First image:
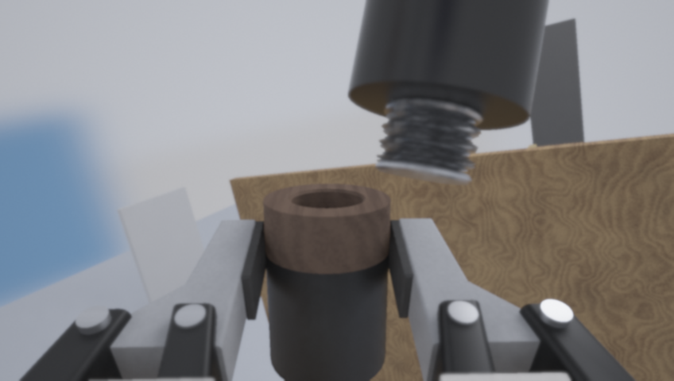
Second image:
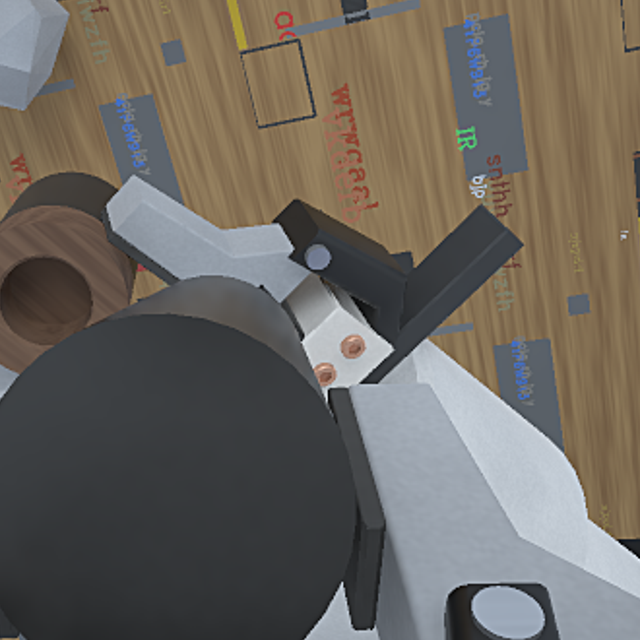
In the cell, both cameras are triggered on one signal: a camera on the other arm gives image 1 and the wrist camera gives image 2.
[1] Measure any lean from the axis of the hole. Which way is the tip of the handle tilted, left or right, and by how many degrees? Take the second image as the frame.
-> Right, 6 degrees
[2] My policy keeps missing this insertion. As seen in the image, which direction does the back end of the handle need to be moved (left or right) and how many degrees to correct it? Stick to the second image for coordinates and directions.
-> Right, 6 degrees
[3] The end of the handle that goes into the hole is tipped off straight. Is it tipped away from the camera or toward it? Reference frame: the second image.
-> away
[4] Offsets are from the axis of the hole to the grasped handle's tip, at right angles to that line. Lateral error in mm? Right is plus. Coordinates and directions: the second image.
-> 30.2 mm
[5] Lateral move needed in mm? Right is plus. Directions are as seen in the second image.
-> -30.2 mm
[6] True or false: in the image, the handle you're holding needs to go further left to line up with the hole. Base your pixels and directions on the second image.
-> True
